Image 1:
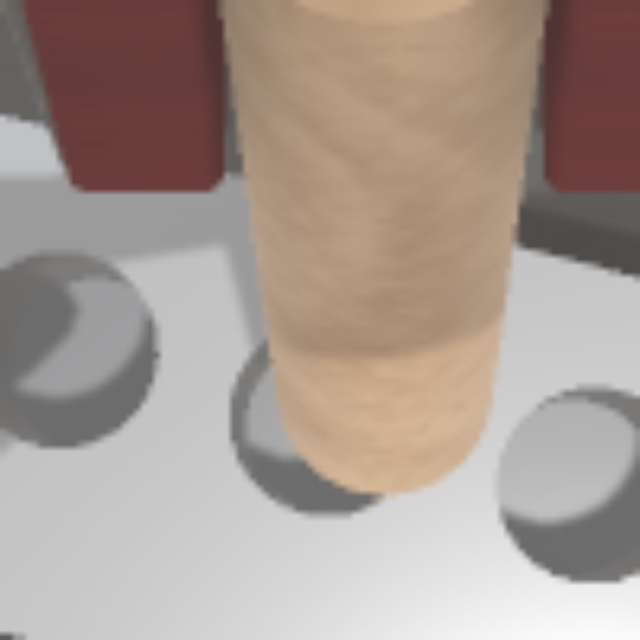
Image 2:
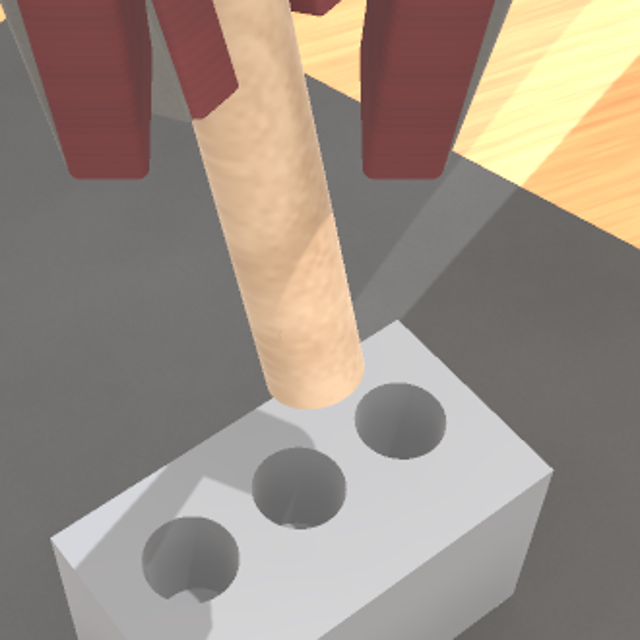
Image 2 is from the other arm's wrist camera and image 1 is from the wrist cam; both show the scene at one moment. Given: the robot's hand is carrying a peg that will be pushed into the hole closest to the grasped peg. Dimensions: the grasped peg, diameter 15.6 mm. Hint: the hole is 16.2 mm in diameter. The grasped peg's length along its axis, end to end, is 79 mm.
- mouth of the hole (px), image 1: (327, 417)
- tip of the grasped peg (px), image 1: (384, 390)
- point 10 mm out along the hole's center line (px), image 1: (324, 413)
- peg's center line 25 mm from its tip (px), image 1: (384, 274)
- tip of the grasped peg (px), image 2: (315, 372)
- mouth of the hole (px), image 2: (299, 487)
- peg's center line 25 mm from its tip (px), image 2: (285, 252)
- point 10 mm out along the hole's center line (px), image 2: (300, 456)
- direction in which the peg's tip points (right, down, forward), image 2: [0.20, 0.69, 0.70]
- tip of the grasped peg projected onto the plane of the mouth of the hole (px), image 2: (310, 465)
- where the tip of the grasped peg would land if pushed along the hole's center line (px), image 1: (384, 404)
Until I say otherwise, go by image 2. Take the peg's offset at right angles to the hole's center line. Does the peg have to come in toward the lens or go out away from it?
in
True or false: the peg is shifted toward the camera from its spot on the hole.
False
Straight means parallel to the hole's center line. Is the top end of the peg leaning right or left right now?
Left
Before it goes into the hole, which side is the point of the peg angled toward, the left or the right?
It's angled toward the right.
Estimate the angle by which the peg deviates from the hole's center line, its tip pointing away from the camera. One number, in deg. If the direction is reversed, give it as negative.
-8.4
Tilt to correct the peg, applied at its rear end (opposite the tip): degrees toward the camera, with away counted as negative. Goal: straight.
8.4°
